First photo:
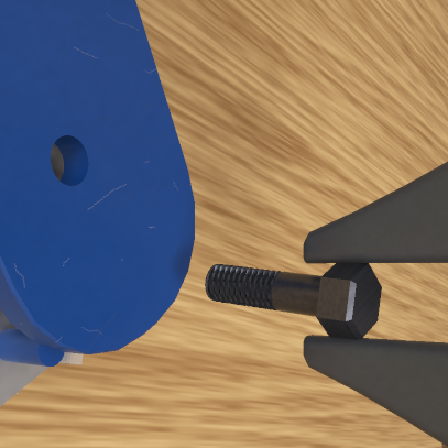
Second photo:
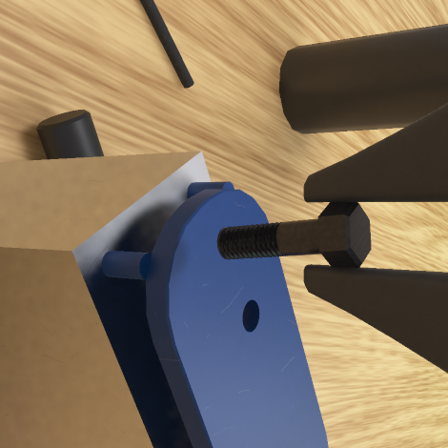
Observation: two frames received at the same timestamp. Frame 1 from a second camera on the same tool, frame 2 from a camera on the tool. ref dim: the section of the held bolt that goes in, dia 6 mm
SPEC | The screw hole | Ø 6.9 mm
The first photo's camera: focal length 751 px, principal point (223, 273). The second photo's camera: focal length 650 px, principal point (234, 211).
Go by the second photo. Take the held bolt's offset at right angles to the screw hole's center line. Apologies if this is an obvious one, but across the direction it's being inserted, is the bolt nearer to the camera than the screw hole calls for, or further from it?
nearer
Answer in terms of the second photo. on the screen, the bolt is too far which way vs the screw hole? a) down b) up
b
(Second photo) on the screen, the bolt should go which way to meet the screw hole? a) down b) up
a
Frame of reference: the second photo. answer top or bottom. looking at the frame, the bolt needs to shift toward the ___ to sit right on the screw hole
bottom
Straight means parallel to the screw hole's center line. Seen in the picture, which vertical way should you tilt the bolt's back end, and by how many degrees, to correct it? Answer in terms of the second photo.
Down, 5°
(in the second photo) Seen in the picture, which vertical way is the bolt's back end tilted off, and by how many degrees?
Up, 5°
